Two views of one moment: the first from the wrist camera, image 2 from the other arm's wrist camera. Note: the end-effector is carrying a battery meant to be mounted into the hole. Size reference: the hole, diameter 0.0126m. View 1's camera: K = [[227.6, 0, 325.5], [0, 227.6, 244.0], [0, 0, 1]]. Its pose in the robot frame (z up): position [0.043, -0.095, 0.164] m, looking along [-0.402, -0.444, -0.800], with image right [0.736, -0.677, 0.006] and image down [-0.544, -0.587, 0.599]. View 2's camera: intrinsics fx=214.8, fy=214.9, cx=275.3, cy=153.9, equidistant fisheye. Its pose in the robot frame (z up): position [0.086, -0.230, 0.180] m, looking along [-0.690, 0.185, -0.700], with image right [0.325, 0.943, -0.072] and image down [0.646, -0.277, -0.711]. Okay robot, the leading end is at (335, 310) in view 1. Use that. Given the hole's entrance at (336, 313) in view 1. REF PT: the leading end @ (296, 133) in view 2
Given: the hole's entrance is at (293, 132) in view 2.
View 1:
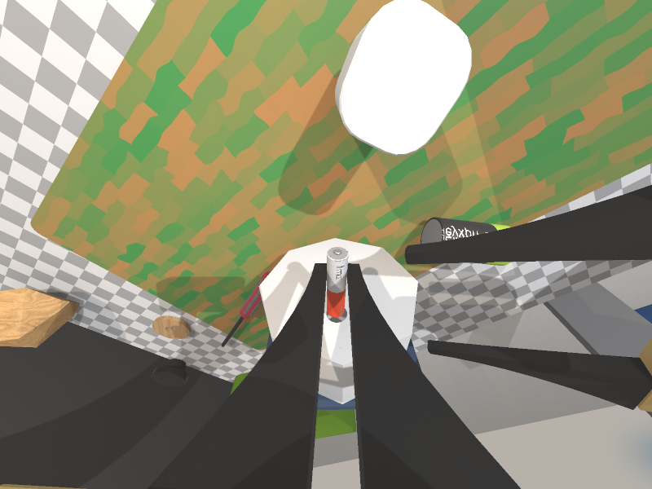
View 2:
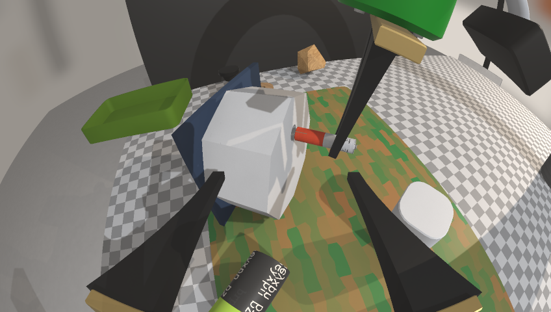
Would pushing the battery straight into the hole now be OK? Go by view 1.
Yes. It's lined up and straight, so guide it straight in.
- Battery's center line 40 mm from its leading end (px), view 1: (337, 259)
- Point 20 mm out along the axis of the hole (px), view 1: (336, 290)
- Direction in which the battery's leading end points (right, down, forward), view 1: [0.00, 0.80, 0.60]
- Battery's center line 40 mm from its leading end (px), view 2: (349, 145)
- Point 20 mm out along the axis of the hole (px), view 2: (319, 138)
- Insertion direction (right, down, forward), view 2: [-0.93, -0.21, 0.31]
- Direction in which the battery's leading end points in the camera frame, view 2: [-0.91, -0.23, 0.33]
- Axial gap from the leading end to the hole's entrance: 2.2 mm
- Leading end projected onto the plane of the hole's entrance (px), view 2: (293, 132)
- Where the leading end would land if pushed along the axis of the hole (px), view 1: (335, 312)
